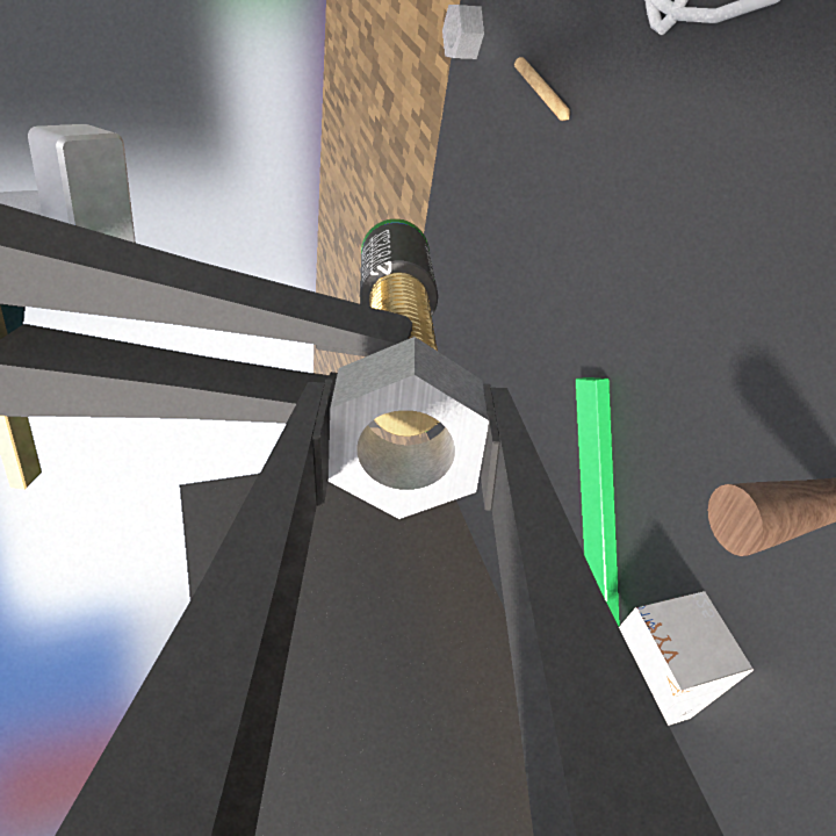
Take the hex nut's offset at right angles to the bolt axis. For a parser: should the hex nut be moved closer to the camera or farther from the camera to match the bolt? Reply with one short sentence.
It should be moved farther from the camera.
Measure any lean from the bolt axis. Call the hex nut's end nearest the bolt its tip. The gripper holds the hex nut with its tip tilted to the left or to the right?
The tip is tilted to the right.
